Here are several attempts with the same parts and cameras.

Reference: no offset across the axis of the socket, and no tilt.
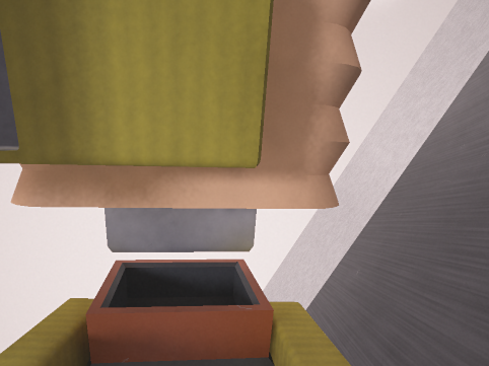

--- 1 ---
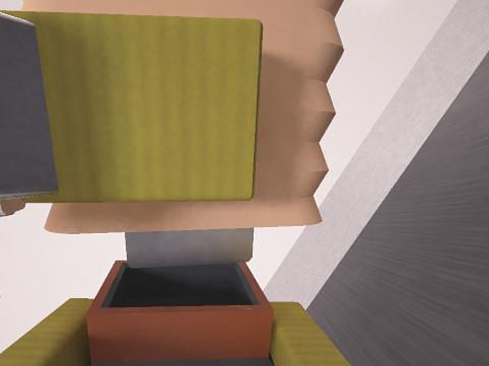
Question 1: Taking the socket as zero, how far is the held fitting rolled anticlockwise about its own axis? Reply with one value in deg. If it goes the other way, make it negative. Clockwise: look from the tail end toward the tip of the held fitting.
4
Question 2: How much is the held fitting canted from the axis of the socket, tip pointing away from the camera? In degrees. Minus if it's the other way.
-1
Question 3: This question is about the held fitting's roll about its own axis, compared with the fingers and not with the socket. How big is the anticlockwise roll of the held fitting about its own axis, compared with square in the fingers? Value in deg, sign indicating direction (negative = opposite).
4
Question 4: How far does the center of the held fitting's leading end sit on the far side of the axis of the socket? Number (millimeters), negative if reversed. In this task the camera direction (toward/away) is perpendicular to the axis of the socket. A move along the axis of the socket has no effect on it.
7
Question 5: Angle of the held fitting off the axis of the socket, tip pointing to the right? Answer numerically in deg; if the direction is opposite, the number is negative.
1
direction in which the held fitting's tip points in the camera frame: [0.00, 0.95, 0.30]
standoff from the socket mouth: 5 mm

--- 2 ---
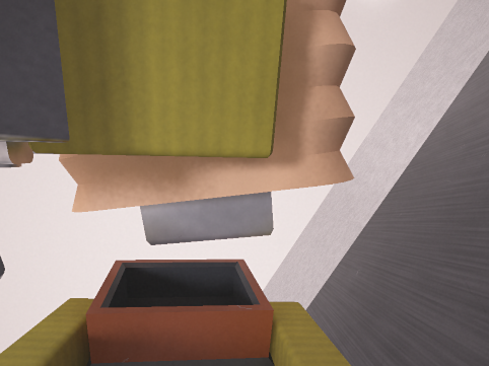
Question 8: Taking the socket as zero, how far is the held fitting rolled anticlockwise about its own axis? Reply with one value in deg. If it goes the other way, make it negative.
-13
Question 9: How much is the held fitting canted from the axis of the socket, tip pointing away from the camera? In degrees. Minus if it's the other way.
-2
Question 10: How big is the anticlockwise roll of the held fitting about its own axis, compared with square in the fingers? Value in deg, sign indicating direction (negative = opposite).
-13
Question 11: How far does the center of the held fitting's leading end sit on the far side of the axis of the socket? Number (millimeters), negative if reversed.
7
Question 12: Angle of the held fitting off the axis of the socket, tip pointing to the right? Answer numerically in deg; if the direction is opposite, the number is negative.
9
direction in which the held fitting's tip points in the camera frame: [0.13, 0.95, 0.27]
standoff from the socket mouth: 10 mm

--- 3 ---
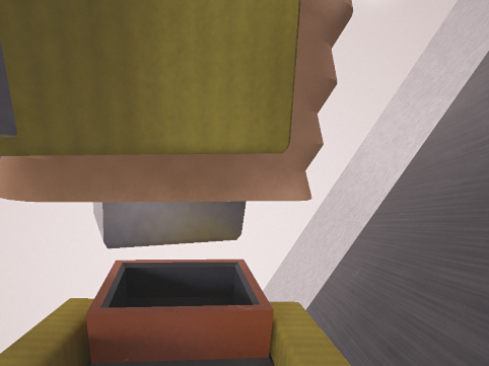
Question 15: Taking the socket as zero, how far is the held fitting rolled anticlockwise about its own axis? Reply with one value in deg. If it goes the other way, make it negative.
20
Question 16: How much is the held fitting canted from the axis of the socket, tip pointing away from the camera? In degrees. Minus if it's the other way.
2
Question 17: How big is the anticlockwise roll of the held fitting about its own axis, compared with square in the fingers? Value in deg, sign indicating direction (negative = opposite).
10
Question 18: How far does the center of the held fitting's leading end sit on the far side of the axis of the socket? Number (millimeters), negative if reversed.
0
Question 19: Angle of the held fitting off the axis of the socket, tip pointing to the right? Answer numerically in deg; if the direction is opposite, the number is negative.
-4
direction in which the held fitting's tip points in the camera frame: [-0.09, 0.94, 0.34]
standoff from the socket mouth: 12 mm

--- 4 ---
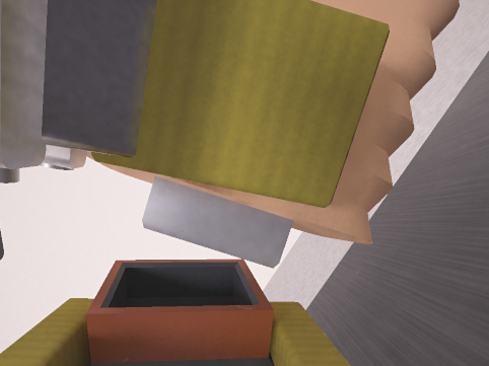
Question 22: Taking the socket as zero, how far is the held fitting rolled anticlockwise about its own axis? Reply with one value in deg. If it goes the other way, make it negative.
-6
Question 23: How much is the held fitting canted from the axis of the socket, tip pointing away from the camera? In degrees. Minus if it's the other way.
-13
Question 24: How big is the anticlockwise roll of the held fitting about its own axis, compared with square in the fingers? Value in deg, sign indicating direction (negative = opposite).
-8
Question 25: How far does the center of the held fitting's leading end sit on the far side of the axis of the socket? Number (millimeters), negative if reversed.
0
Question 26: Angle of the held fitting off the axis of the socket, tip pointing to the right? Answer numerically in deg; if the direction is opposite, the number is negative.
-17
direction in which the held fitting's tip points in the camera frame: [-0.30, 0.95, 0.08]
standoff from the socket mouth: 9 mm

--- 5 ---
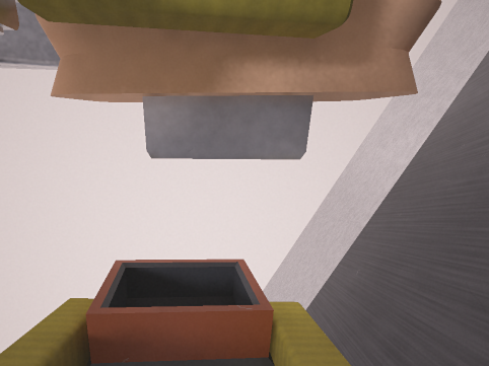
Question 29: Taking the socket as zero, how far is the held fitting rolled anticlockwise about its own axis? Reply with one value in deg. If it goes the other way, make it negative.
-8
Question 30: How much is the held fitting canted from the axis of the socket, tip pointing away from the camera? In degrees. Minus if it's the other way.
6
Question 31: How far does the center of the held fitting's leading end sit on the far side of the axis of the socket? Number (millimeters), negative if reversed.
1
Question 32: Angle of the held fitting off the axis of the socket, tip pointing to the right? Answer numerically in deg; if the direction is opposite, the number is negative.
1
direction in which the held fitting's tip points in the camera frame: [0.00, 0.92, 0.40]
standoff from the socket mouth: 29 mm

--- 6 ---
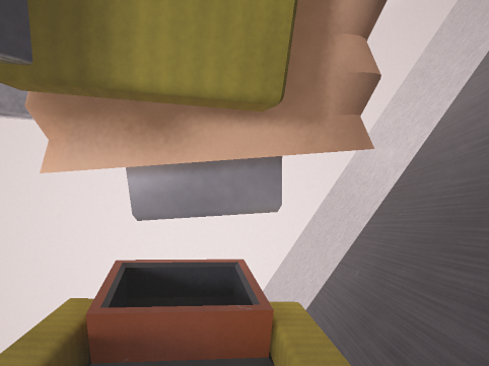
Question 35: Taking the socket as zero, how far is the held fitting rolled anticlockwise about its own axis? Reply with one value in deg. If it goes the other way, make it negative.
-6
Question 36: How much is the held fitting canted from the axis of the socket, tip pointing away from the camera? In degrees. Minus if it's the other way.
-2
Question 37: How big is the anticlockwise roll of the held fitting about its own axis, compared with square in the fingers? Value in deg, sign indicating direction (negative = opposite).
-6
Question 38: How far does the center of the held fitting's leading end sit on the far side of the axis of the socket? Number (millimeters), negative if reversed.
0
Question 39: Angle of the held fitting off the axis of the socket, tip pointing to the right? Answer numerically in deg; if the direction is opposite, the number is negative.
5
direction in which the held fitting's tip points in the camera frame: [0.07, 0.96, 0.28]
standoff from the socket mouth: 17 mm

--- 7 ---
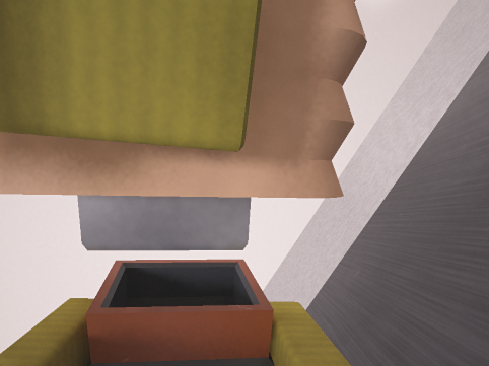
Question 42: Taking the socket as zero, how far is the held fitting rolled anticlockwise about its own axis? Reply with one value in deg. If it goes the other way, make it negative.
0
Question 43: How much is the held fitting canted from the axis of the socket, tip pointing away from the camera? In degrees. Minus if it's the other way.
-3
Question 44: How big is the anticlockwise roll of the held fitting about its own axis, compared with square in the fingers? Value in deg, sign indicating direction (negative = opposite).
0
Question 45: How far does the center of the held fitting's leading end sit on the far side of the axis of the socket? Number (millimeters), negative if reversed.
-6
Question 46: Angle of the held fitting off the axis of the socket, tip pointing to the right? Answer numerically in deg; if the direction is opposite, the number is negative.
0
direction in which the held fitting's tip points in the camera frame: [-0.02, 0.96, 0.26]
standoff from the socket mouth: 12 mm
